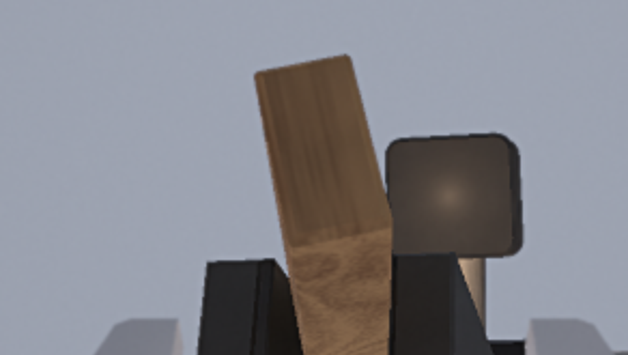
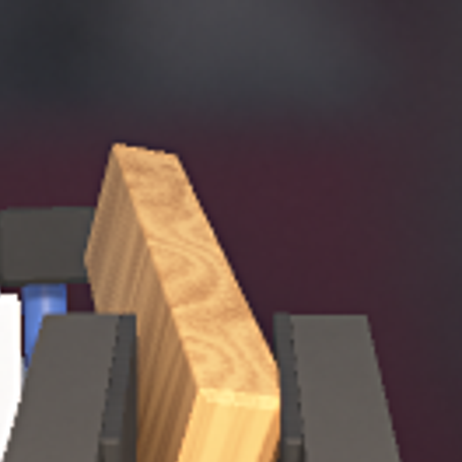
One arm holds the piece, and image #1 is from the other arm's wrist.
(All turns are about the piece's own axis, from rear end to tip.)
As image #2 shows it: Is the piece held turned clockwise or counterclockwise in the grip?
clockwise
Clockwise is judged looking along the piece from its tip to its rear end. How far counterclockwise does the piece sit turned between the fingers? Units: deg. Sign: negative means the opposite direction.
15
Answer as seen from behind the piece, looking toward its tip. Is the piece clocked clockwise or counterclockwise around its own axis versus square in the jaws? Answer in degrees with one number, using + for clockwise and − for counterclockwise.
15
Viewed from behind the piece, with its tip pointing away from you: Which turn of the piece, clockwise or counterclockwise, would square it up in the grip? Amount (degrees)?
counterclockwise, 15°
